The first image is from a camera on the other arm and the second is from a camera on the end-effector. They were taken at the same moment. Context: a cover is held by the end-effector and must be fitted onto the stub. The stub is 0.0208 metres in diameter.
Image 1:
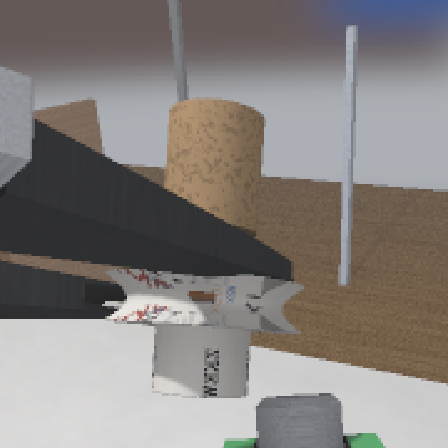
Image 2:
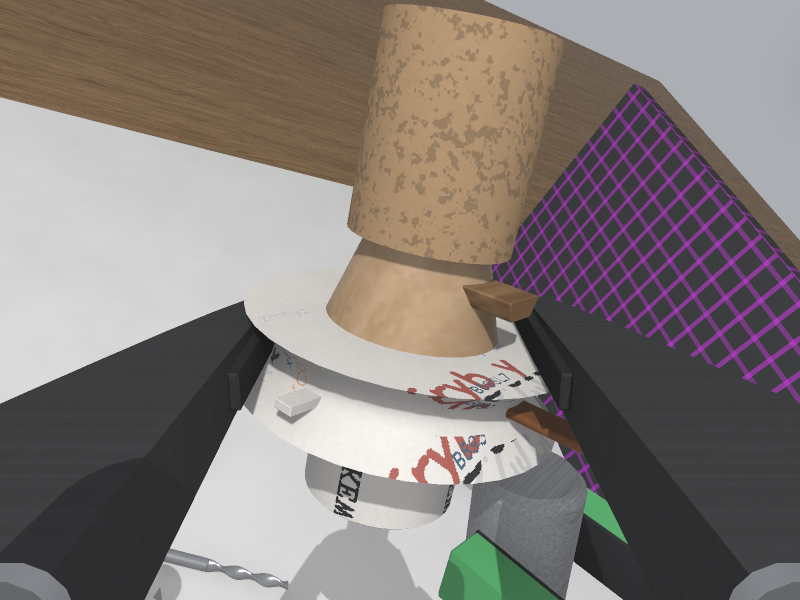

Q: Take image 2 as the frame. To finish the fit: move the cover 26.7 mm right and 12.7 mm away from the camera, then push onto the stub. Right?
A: Not yet. Tilt the cover's rear end 6 degrees left and 4 degrees towards the camera, pivoting on its leading end. Then make that move, and slide it straight on.
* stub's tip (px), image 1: x=297, y=396
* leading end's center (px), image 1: x=199, y=393
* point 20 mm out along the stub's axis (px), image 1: x=292, y=314
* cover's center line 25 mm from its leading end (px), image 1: x=205, y=299
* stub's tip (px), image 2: x=531, y=470
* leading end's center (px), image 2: x=378, y=481
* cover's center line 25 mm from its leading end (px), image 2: x=406, y=348
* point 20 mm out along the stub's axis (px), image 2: x=548, y=374
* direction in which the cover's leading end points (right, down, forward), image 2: [-0.19, 0.94, 0.30]
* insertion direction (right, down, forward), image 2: [-0.07, 0.93, 0.36]
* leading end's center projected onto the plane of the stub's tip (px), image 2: x=378, y=490
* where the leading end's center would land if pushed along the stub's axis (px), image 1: x=200, y=399
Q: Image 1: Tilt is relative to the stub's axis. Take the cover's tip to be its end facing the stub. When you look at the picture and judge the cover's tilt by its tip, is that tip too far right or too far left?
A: The tip is too far left.
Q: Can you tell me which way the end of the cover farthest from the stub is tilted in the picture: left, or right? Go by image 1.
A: Right
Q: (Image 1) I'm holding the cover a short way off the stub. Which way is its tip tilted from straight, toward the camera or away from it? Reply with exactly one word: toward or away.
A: away
